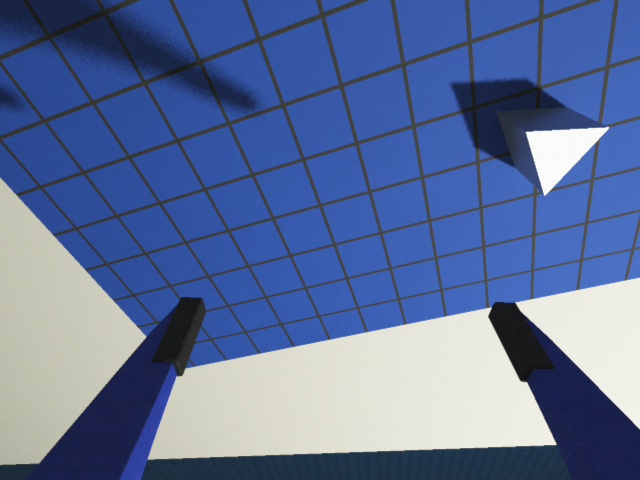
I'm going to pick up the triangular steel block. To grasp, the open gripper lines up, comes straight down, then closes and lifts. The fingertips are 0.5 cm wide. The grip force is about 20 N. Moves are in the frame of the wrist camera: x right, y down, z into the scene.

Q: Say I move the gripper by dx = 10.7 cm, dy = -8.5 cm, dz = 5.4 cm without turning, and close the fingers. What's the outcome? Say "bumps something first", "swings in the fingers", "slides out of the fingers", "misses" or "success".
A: success

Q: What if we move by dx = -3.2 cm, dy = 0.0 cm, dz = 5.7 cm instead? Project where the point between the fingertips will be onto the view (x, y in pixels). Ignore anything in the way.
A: [277, 286]

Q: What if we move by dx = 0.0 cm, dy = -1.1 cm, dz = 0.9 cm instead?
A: [345, 273]
